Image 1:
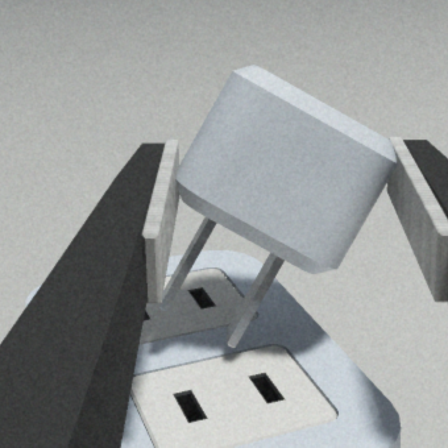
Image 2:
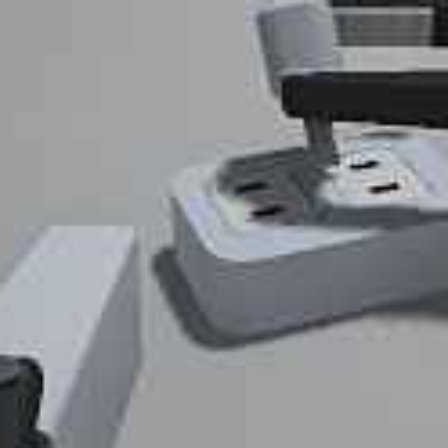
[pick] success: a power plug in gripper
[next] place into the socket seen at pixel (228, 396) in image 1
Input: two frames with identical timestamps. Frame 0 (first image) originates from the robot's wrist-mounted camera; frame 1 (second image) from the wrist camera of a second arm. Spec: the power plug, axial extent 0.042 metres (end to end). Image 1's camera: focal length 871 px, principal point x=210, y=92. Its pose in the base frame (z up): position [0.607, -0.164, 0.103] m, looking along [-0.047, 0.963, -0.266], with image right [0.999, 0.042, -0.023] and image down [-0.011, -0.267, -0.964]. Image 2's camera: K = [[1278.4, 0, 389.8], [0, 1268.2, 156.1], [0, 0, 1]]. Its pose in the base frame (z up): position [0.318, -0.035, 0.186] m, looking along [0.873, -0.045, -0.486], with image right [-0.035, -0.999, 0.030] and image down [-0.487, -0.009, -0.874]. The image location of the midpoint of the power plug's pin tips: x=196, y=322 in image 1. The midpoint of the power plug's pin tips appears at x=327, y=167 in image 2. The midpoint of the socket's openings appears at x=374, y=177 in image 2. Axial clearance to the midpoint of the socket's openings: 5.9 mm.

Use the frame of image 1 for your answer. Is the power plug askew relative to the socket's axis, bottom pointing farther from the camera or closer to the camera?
closer
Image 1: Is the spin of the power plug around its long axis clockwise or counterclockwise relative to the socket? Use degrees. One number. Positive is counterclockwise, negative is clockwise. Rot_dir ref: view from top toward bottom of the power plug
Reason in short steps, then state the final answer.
Across its bottom, its midline runs from x=159, y=302 to x=233, y=342
Matched to the socket, that would run from x=161, y=308 to x=229, y=336
So it's rolled about 22° clockwise
Answer: -22
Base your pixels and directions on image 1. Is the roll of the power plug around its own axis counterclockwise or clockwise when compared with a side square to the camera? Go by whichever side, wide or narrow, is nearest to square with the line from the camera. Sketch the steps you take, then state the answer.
Across its bottom, its midline runs from x=159, y=302 to x=233, y=342
Square to the camera, that would run from x=159, y=300 to x=233, y=345
So it's rolled about 9° counterclockwise
Answer: counterclockwise
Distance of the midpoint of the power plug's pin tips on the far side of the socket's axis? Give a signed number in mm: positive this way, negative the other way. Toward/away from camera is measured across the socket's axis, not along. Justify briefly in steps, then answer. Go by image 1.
Image 1: bottom at x=196, y=322, socket at x=228, y=396
Image 2: bottom at x=327, y=167, socket at x=374, y=177
Let g be the gap along the axis, d the offset away from image 1's camera, and s the offset to the right in image 1
s ≈ -4.9 mm
In image 1 it looks 11.7 mm out along the axis: 0.82 g + 0.57 d + 0.01 s = 11.7
In image 2 it looks -11.7 mm across the axis (right is positive): -1.0 d - 0.09 s = -11.7
Solving: g = 5.9 mm, d = 12.1 mm
Answer: 12.1
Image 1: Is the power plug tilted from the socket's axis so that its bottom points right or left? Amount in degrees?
31° left
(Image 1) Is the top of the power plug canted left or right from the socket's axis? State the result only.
right
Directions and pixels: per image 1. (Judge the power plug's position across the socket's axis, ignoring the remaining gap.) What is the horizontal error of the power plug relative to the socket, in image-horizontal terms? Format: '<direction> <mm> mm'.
left 4.9 mm
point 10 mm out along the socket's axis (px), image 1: x=227, y=339
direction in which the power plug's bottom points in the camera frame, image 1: [-0.49, 0.87, 0.04]
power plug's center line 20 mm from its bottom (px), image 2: x=311, y=90
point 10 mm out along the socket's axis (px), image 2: x=375, y=143
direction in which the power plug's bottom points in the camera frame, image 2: [0.21, 0.98, -0.02]
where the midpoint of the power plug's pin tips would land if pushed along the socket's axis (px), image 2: x=327, y=187
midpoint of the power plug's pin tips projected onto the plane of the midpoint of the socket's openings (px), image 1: x=197, y=353
